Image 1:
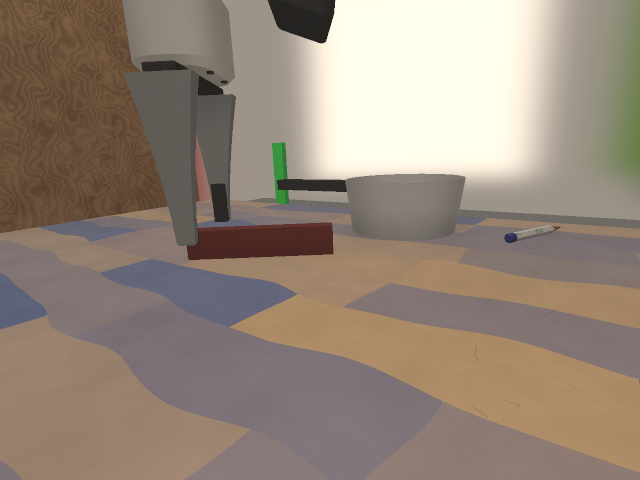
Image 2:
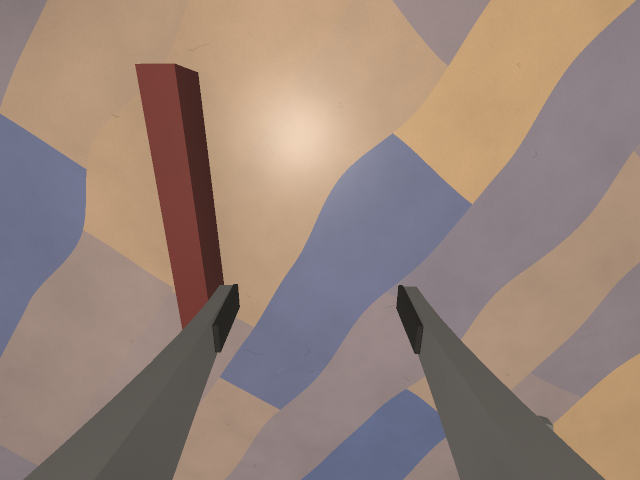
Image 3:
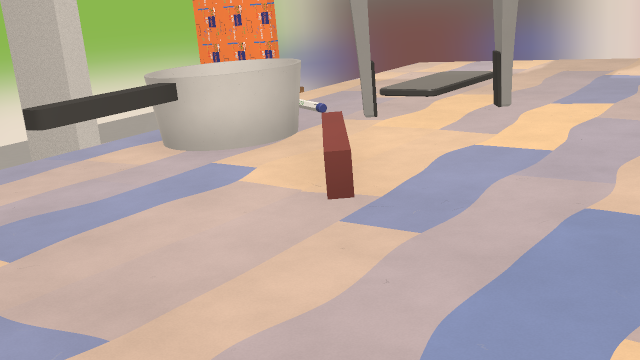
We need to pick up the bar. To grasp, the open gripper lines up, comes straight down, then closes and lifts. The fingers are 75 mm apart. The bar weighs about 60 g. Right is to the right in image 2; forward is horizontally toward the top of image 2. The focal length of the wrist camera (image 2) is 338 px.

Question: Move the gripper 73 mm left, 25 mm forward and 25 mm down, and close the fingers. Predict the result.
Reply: It's held firmly, and lifts cleanly.

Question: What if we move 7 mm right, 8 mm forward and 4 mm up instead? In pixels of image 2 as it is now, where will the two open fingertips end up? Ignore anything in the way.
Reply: (251, 285) and (416, 286)

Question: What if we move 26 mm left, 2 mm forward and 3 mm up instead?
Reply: (181, 295) and (342, 296)
